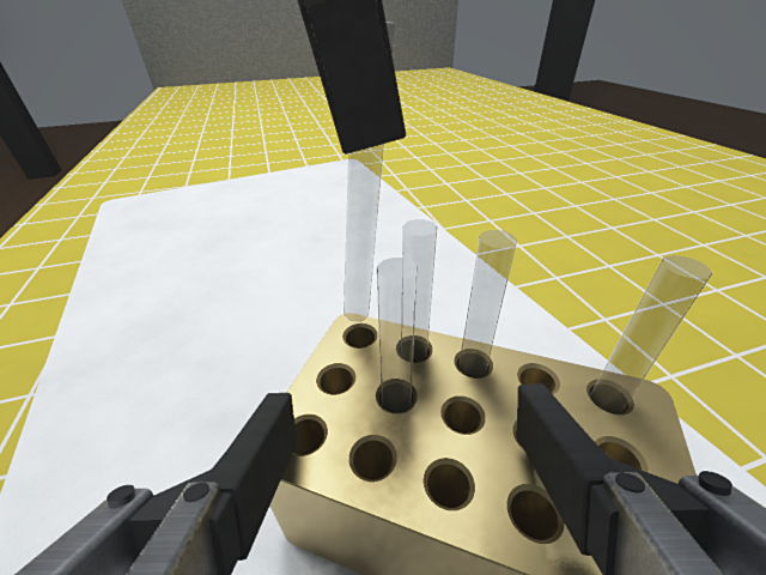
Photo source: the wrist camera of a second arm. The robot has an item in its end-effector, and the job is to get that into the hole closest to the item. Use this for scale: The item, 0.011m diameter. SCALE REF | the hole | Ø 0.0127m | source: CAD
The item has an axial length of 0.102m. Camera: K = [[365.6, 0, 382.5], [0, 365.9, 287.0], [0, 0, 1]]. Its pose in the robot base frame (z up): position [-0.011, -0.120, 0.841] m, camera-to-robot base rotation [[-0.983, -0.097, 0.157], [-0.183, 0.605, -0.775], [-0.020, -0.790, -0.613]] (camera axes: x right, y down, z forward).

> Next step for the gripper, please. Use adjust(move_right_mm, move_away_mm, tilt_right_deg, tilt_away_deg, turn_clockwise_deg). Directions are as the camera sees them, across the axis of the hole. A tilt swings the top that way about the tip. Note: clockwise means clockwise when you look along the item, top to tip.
adjust(0.9, -5.3, -6, 1, 0)
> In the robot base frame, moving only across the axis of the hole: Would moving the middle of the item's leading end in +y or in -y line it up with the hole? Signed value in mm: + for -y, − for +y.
-5
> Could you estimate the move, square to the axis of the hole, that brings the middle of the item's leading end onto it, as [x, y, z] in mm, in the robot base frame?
[-2.4, 4.8, 0.0]
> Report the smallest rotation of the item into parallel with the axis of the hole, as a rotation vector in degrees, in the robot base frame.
[-1, 6, 0]
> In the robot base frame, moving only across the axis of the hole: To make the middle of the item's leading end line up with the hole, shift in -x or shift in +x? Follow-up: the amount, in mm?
2 mm -x
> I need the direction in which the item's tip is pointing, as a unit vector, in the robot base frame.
[0.11, 0.01, -0.99]
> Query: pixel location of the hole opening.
(360, 335)
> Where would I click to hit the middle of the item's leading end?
(356, 313)
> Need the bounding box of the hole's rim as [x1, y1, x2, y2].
[345, 325, 374, 346]
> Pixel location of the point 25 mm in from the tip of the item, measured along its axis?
(359, 266)
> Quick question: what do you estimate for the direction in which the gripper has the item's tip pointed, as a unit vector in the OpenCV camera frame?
[-0.09, 0.78, 0.62]
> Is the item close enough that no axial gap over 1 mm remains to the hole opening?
no
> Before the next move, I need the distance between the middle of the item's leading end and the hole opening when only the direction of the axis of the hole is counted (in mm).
8
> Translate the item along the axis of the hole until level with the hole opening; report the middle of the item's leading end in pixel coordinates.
(357, 326)
